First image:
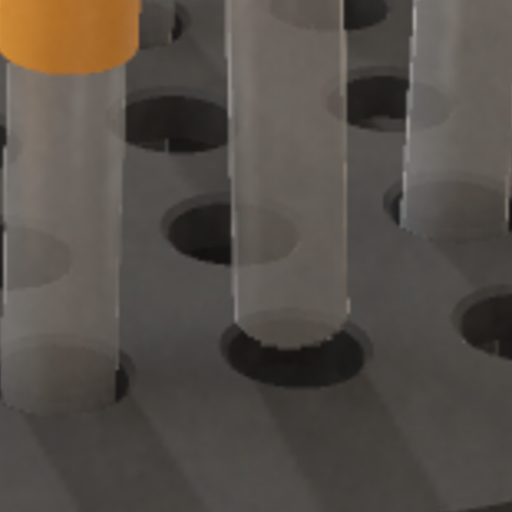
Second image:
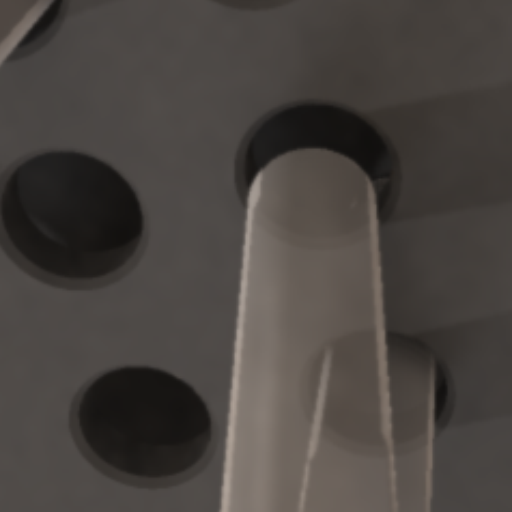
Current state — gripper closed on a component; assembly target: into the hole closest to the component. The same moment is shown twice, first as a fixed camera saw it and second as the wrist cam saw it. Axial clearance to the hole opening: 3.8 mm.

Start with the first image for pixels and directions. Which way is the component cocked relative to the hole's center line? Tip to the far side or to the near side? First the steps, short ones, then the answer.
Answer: Tip at x=291, y=319
30 mm back along its center line: x=287, y=110
If it were straight, that would be at x=302, y=97
The difference has a component of 12.2 px to the near side
At about 4.05 px/mm, that's 12.2 / 4.05 = 3.0 mm
Its tail end leans asin(3.0 / 30) = 6° that way, so its tip points to the far side
Final answer: far side
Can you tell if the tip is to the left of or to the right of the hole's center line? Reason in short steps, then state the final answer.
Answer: Tip at x=291, y=319, hole at x=296, y=347
Gap along the axis ≈ 3.8 mm
Pushed straight in, it lands at x=289, y=346
Its miss has a component of 6.8 px left
Scale that way ≈ 8.34 px/mm
Offset = 6.8 / 8.34 = 0.8 mm
Final answer: left
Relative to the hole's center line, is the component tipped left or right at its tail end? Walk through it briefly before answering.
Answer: Tip at x=291, y=319
30 mm back along its center line: x=287, y=110
If it were straight, that would be at x=302, y=97
The difference has a component of 14.4 px left
At about 8.58 px/mm, that's 14.4 / 8.58 = 1.7 mm
Its tail end leans asin(1.7 / 30) = 3° that way, so its tip points right
Final answer: left
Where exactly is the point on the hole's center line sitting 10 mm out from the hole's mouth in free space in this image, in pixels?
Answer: x=300, y=275
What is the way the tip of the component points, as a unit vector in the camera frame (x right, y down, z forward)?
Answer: [0.01, 0.87, 0.50]
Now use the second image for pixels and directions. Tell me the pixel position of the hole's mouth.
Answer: x=317, y=176
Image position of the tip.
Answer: x=312, y=199
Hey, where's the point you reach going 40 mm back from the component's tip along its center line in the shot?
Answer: x=309, y=454
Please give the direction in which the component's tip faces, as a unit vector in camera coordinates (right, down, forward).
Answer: [0.00, -0.47, 0.88]
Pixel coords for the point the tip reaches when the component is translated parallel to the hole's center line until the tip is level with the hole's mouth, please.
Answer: x=315, y=183
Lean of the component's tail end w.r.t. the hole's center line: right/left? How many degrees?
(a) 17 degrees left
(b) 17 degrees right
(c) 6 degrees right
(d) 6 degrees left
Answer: c
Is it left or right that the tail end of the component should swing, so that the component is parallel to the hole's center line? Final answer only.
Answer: left
